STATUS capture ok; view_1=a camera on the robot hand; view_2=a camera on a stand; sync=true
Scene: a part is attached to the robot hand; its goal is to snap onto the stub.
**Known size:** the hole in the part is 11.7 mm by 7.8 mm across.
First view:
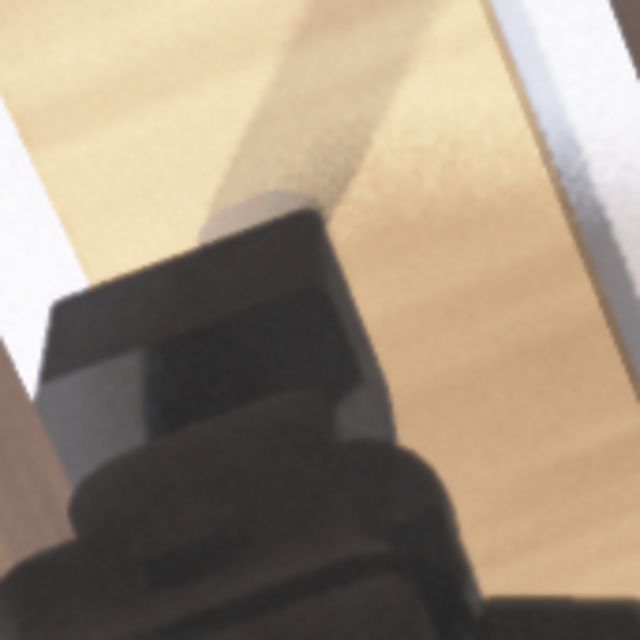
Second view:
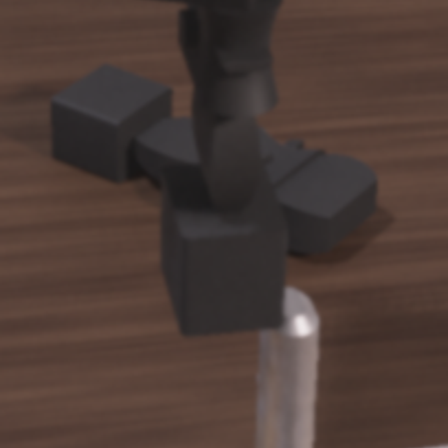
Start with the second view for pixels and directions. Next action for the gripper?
Shift the part 9 mm right and 2 mm away from the camera. Then guide it straight on.

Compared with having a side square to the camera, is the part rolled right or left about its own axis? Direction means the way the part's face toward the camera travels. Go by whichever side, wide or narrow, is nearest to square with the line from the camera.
Right
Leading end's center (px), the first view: [221, 351]
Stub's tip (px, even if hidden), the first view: [273, 474]
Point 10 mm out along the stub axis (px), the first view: [276, 535]
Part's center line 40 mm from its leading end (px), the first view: [223, 620]
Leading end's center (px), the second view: [221, 296]
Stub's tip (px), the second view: [290, 302]
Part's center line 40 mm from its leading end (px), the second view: [228, 37]
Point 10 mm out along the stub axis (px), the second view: [293, 241]
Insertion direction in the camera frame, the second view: [-0.09, 0.84, 0.54]
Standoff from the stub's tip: 2 mm
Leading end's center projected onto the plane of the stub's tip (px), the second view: [220, 308]
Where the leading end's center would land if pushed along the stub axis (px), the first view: [221, 341]

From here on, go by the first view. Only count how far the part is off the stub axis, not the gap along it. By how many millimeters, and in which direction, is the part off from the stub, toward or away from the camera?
9 mm toward the camera

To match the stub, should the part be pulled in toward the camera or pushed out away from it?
Pushed out
